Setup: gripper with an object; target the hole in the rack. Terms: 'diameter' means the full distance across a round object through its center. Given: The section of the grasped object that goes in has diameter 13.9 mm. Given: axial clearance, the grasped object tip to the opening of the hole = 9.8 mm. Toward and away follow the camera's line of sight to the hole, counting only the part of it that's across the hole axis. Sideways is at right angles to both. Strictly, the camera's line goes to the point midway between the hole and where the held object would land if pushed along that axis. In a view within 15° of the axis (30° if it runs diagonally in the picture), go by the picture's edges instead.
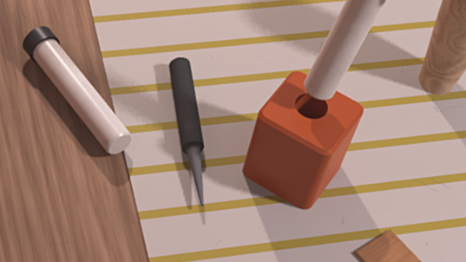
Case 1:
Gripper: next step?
Tilt the object's back end 7° left and 10° closer to the camera, pivoting on its tip. Shift the object 1 mm closer to the camera. Then guide it straight in.
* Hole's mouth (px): (311, 105)
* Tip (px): (318, 89)
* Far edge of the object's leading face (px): (320, 81)
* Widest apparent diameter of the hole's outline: 34 px
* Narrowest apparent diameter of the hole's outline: 25 px
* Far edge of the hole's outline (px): (315, 94)
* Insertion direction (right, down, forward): [-0.07, 0.54, 0.84]
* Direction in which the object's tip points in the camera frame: [-0.24, 0.62, 0.74]
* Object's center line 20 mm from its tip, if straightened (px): (329, 58)
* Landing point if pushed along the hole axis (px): (312, 104)
